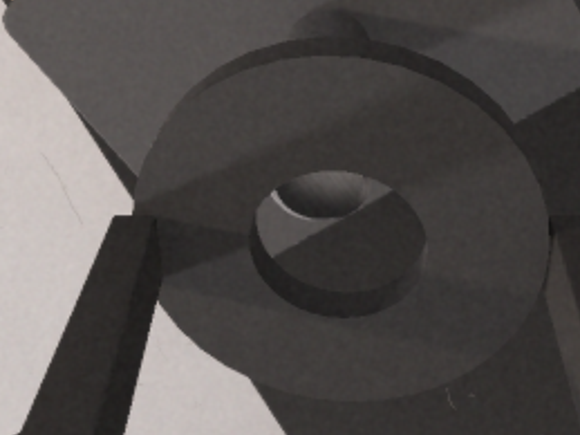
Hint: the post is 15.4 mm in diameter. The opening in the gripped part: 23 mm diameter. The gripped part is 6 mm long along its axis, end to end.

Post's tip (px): [318, 181]

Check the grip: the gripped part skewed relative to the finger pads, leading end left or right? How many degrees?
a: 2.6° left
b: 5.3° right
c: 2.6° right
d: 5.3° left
b
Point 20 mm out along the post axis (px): [312, 265]
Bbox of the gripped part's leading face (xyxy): [143, 37, 545, 373]
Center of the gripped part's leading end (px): [341, 223]
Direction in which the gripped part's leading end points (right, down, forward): [0.09, -0.56, 0.82]
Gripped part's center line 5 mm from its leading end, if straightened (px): [341, 245]
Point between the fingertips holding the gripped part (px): [351, 247]

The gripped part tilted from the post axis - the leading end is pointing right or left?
Right

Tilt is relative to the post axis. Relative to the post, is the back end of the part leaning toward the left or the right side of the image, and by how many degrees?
Toward the left side, 4.3 degrees
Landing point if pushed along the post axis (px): [343, 182]
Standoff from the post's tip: 10.5 mm
